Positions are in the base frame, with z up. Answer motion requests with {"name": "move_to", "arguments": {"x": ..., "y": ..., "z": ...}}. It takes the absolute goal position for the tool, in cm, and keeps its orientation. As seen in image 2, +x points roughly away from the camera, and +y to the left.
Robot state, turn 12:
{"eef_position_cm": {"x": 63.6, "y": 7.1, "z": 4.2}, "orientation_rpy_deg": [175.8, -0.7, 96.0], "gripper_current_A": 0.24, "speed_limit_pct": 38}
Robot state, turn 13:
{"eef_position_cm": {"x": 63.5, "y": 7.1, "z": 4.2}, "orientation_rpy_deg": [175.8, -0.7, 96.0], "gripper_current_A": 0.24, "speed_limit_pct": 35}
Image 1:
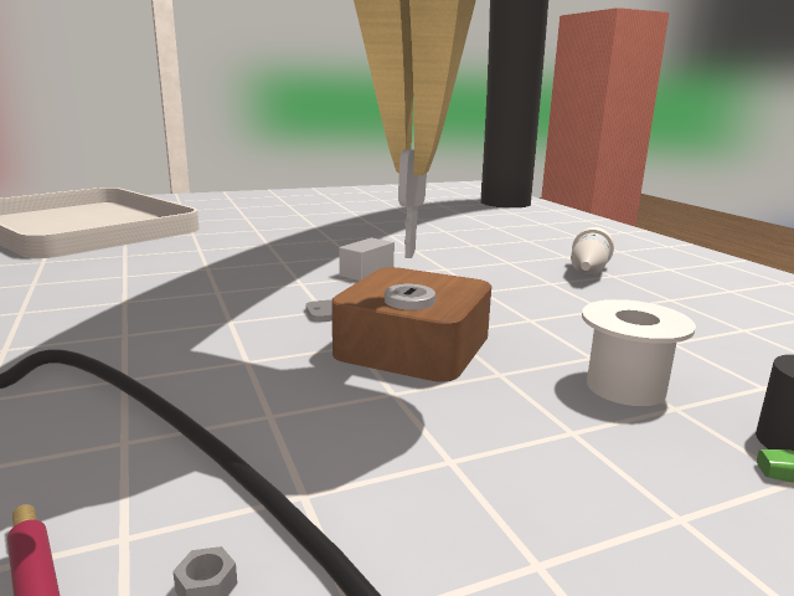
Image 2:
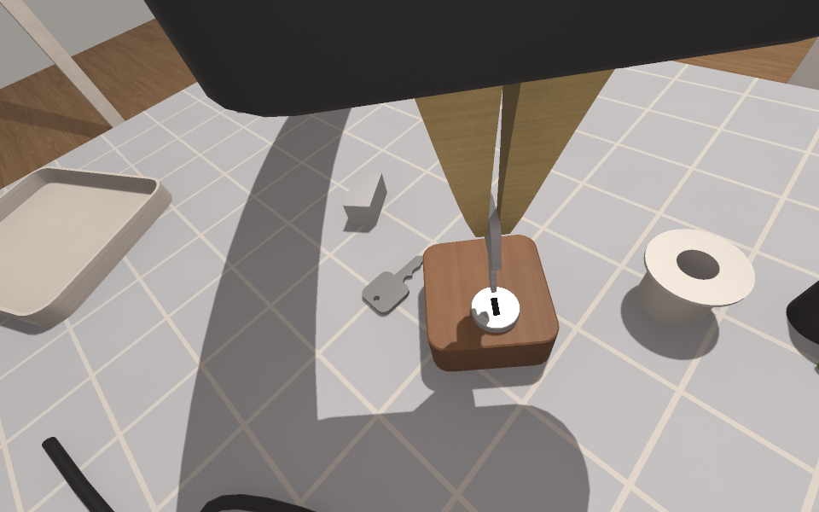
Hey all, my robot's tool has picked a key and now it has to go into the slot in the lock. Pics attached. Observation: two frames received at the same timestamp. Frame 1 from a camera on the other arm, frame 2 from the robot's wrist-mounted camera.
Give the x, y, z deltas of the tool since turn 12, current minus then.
{"x": -0.1, "y": 0.0, "z": 0.0}
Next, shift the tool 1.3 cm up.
{"name": "move_to", "arguments": {"x": 63.5, "y": 7.1, "z": 5.5}}
